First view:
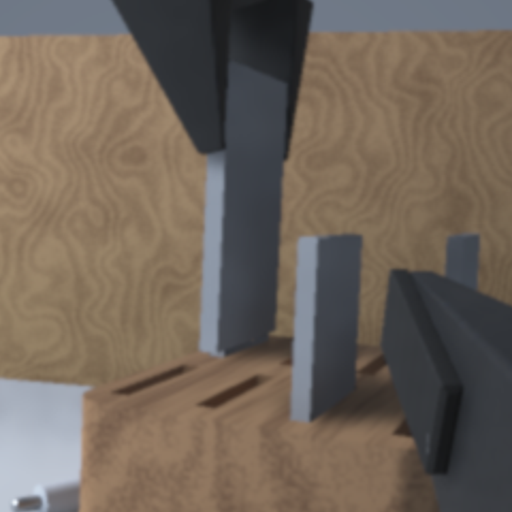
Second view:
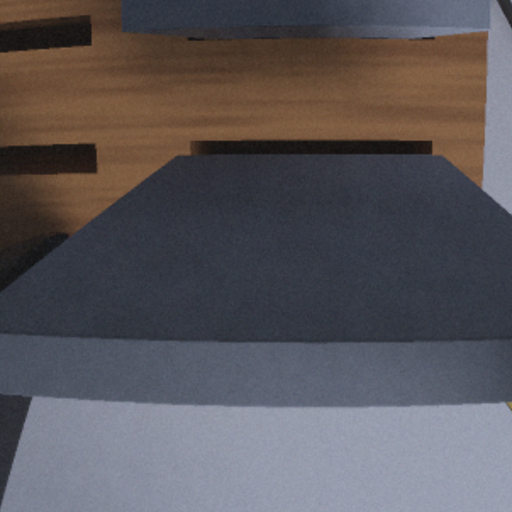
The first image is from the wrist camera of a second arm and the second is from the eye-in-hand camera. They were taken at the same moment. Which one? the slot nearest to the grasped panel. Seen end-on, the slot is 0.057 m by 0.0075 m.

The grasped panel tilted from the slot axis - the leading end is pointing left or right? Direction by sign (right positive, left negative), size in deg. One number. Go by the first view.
-0.3

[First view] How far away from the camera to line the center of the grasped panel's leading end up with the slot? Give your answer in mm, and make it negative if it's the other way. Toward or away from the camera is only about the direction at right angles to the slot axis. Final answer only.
0.0

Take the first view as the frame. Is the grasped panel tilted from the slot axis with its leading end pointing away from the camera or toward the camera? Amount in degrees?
Away, 0.2 degrees

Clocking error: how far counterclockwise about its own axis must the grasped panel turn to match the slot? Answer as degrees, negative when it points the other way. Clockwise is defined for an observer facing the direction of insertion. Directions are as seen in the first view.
0.0

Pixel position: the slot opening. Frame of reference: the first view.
[238, 389]

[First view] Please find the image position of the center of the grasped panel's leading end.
[240, 340]

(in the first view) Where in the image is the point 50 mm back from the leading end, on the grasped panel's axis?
[247, 194]

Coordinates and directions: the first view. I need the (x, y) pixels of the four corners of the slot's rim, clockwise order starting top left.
[193, 405], [257, 374], [276, 376], [215, 408]

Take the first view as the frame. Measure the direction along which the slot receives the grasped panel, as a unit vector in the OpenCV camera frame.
[-0.03, 1.00, 0.07]

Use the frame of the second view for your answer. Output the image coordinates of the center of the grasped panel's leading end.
[309, 167]

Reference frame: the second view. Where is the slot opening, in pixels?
[310, 155]

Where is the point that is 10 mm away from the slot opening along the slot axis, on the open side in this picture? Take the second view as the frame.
[310, 162]

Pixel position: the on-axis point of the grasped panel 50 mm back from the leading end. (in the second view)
[303, 231]

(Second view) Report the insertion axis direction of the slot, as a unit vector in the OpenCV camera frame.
[0.00, -0.26, 0.97]

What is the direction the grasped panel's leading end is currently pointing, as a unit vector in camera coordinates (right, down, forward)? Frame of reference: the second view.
[0.00, -0.25, 0.97]

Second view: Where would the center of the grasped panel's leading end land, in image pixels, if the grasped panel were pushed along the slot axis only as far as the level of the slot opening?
[310, 154]

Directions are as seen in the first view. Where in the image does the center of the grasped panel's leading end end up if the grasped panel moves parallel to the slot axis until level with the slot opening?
[239, 389]
